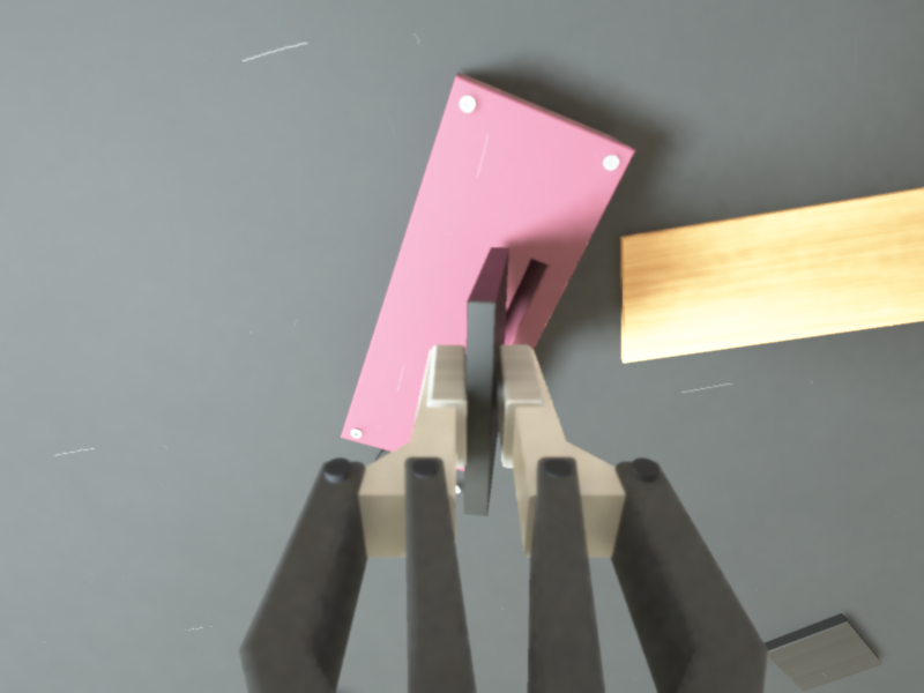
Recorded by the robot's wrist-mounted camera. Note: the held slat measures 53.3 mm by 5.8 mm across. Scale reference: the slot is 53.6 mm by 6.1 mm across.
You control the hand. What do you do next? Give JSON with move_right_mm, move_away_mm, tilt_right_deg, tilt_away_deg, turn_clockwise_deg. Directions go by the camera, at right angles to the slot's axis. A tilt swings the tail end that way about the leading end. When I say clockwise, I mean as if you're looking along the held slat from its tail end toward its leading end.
{"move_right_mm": 3.8, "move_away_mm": 6.5, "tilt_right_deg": 6, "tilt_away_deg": 10, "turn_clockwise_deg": 20}

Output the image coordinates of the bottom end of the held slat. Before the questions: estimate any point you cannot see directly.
[497, 326]

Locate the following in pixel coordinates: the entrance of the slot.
[508, 328]

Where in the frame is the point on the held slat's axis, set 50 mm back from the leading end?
[483, 392]

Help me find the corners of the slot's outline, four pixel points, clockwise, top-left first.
[531, 259], [548, 265], [488, 388], [473, 384]

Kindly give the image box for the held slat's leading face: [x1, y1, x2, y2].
[486, 246, 509, 398]

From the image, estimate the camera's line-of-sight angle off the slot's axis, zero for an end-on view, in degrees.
29 degrees

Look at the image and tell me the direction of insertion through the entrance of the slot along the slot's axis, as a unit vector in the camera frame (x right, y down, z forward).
[0.01, -0.51, 0.86]

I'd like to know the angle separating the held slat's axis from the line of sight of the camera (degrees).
19 degrees

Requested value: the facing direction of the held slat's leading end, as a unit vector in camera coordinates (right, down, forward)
[0.13, -0.36, 0.92]

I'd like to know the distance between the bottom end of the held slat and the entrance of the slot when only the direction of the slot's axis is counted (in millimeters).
9 mm

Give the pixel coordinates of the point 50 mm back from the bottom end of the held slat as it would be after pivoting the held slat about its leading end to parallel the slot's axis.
[507, 420]

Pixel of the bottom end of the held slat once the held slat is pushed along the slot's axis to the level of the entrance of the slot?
[495, 314]
